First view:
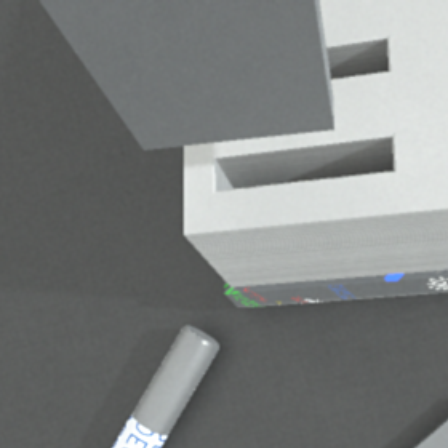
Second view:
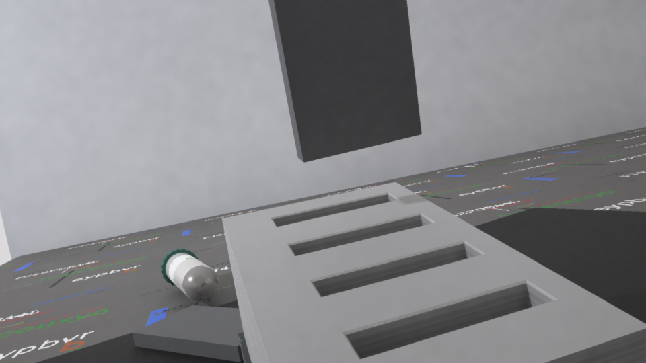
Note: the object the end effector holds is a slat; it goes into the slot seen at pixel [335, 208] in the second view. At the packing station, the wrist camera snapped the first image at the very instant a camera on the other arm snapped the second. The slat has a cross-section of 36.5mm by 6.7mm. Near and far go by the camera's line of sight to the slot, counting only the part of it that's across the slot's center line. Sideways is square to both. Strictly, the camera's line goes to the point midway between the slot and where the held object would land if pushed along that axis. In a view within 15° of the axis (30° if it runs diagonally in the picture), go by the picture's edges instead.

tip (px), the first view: (236, 124)
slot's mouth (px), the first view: (301, 163)
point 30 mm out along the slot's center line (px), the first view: (273, 88)
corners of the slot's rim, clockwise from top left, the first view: (214, 157), (392, 135), (394, 170), (214, 190)
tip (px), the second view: (360, 146)
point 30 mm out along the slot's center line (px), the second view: (323, 109)
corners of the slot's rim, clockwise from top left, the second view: (272, 218), (387, 192), (398, 199), (277, 226)
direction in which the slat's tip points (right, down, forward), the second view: [0.16, 0.94, 0.29]
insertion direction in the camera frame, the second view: [0.12, 0.95, 0.28]
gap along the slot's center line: 17.7 mm
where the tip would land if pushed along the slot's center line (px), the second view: (366, 203)
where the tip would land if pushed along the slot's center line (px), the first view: (256, 164)

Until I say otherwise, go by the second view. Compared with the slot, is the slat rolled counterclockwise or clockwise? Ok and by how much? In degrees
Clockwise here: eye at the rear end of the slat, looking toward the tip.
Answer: 0°

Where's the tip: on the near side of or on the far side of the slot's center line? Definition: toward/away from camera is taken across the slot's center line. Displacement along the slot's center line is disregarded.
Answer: far side

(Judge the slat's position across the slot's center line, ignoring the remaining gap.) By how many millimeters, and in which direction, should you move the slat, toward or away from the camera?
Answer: 1.9 mm toward the camera

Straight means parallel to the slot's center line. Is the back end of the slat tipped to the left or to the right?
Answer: left
